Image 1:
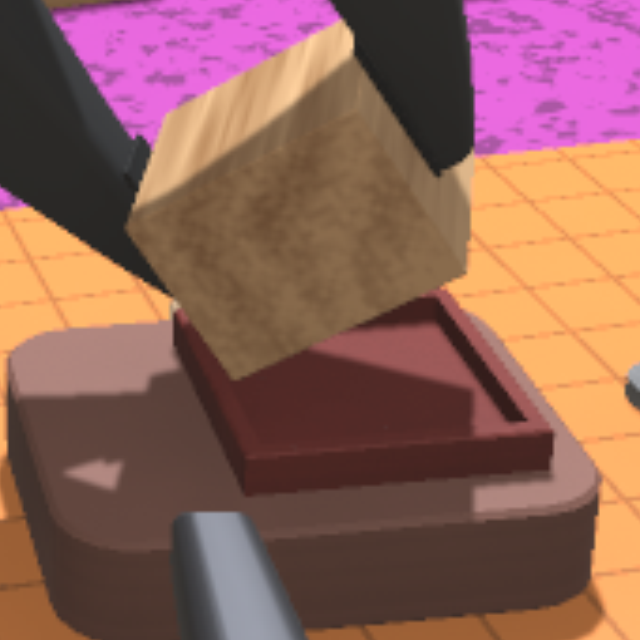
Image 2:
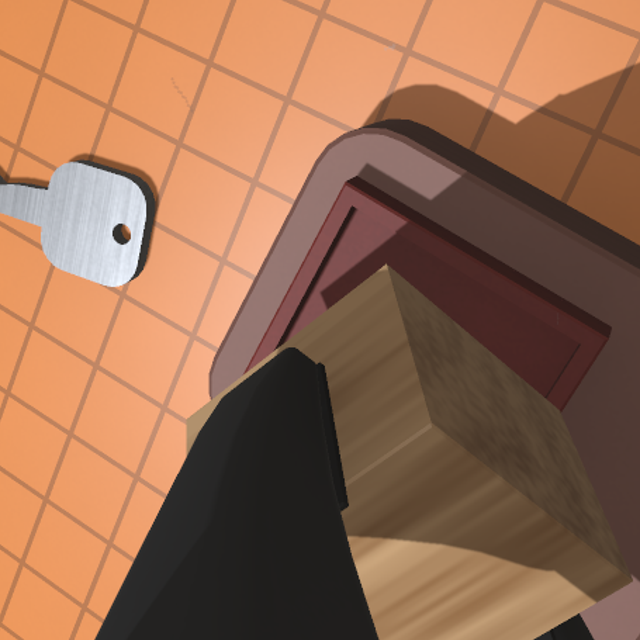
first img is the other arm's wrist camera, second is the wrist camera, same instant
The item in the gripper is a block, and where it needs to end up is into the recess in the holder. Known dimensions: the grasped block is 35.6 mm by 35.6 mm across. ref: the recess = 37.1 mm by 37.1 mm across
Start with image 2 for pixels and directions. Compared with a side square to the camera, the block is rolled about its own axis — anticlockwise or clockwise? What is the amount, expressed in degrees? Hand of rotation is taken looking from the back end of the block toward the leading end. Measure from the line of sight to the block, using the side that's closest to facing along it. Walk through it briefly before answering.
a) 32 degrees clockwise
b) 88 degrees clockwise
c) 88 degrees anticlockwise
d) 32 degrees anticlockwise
Across its leading end, its midline runs from [277, 481] to [476, 339]
Square to the camera, that would run from [244, 437] to [504, 388]
So it's rolled about 32° anticlockwise
Answer: d

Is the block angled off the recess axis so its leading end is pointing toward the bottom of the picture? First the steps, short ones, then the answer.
Leading end at [372, 413]
20 mm back along its center line: [399, 536]
If it were straight, that would be at [326, 471]
The difference has a component of 63.3 px toward the bottom of the picture
At about 8.08 px/mm, that's 63.3 / 8.08 = 7.8 mm
Its back end leans asin(7.8 / 20) = 23° that way, so its leading end points toward the top of the picture
Answer: No

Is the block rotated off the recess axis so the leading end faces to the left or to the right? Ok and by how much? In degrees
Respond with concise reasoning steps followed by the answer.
Leading end at [372, 413]
20 mm back along its center line: [399, 536]
If it were straight, that would be at [326, 471]
The difference has a component of 67.8 px to the right
At about 8.38 px/mm, that's 67.8 / 8.38 = 8.1 mm
Its back end leans asin(8.1 / 20) = 24° that way, so its leading end points to the left
Answer: Left, 24 degrees

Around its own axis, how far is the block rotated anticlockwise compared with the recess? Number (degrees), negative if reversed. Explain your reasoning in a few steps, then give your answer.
Across its leading end, its midline runs from [277, 481] to [476, 339]
Matched to the recess, that would run from [317, 499] to [435, 316]
So it's rolled about 22° clockwise
Answer: -22
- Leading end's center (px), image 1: [358, 264]
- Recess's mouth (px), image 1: [353, 365]
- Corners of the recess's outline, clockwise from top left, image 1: [195, 314], [436, 295], [528, 421], [260, 444]
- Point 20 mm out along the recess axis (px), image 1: [361, 239]
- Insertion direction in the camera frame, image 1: [0.03, 0.92, 0.39]
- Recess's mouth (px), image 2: [401, 374]
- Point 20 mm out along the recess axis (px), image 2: [363, 422]
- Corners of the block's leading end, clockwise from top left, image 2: [186, 417], [386, 262], [558, 408], [361, 540]
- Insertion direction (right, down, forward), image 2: [0.42, -0.10, 0.90]
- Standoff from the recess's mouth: 16.1 mm
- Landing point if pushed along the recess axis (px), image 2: [402, 375]
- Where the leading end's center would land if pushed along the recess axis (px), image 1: [352, 365]
